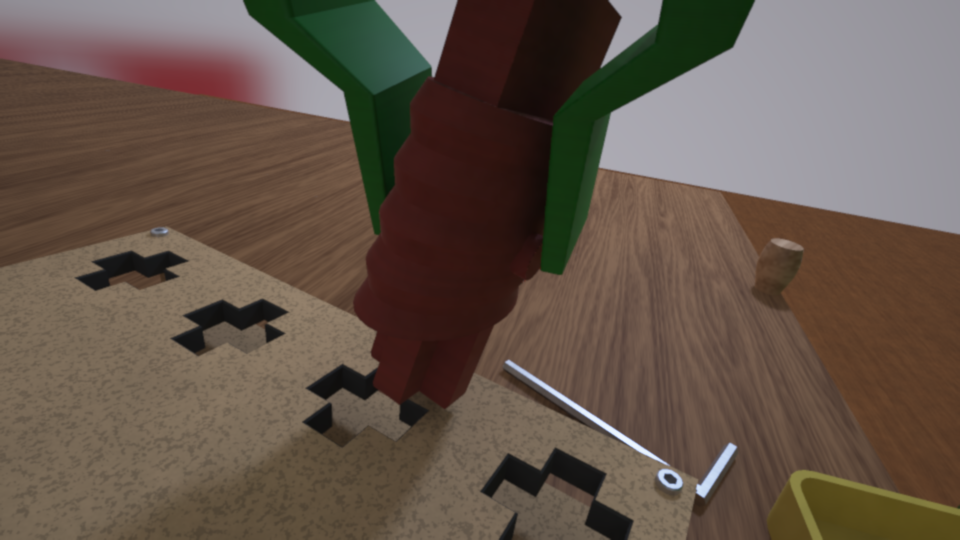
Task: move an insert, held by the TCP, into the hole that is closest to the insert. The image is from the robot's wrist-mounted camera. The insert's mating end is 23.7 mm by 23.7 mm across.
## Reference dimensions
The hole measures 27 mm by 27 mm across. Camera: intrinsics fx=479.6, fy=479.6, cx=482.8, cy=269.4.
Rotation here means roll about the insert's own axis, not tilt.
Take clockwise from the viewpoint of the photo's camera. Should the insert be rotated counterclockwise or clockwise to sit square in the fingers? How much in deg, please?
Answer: counterclockwise, 8°
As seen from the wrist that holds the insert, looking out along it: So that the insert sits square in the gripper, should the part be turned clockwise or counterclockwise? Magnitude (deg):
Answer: counterclockwise, 8°
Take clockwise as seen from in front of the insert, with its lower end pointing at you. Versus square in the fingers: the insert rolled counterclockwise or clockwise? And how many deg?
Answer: counterclockwise, 8°
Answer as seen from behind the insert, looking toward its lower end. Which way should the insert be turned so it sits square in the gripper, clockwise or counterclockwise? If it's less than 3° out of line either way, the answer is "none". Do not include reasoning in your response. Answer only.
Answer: counterclockwise
